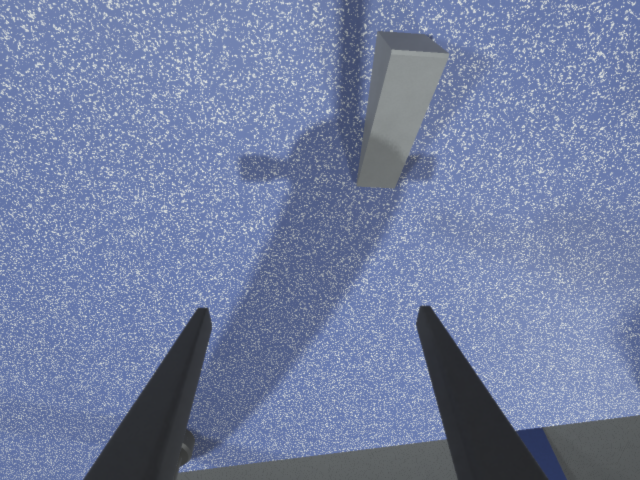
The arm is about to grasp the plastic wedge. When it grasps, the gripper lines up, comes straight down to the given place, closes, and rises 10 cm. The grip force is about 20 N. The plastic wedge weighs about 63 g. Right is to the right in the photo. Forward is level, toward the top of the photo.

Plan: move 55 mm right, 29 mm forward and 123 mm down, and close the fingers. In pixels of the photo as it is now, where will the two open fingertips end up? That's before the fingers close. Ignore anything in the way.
[338, 122] and [472, 122]

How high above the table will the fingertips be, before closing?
19 mm

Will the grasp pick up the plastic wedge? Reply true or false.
true
